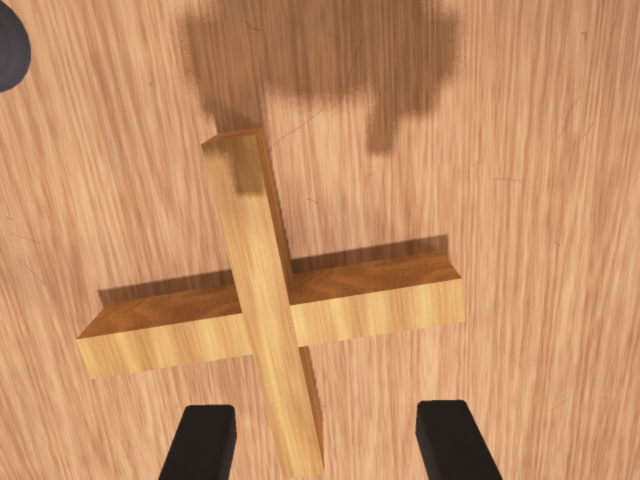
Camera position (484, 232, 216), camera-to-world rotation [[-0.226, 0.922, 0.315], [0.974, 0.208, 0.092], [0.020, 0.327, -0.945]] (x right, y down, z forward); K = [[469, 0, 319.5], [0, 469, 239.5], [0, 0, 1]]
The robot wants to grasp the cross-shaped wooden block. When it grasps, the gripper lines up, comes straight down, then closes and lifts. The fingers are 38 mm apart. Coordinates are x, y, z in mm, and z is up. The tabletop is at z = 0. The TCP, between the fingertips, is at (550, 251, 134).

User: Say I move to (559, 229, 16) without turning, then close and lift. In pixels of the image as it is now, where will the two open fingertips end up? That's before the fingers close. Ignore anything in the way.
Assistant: (225, 247) and (309, 246)

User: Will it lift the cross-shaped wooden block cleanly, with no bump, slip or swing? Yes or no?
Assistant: Yes
